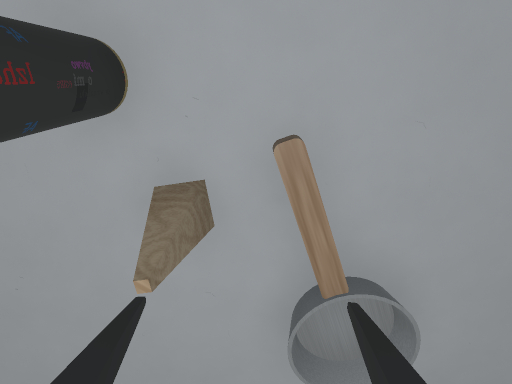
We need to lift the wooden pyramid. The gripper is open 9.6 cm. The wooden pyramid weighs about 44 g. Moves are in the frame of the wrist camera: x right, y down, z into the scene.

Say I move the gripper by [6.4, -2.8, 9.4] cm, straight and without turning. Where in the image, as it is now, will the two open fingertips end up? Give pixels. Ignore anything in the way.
[271, 221] and [394, 225]

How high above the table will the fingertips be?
1.8 cm

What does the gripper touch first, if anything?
Nothing

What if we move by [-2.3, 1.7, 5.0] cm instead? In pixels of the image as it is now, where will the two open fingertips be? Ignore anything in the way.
[136, 299] and [288, 303]

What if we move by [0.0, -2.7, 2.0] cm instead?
[159, 236] and [336, 242]

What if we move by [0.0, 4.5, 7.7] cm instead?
[183, 325] and [316, 328]

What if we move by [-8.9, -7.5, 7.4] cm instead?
[57, 158] and [193, 163]

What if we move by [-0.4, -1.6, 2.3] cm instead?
[152, 255] and [327, 260]

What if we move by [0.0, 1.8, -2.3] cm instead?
[125, 363] and [363, 369]
